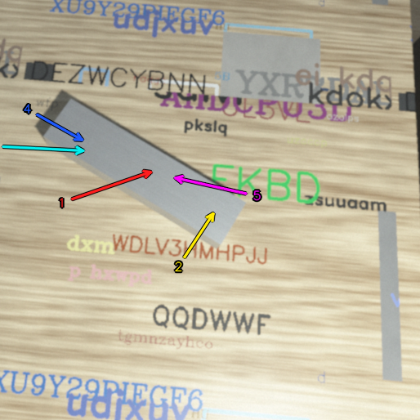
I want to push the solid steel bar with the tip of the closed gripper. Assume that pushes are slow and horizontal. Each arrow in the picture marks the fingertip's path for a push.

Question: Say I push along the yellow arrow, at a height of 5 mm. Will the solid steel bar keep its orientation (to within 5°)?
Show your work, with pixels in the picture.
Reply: The push goes from (184, 257) to (213, 213).
In the picture, it goes mostly up.
The center of mass is at (142, 173).
The push's line passes right of the center of mass.
Pushing up, right of the center of mass, turns it counterclockwise.
Answer: No.
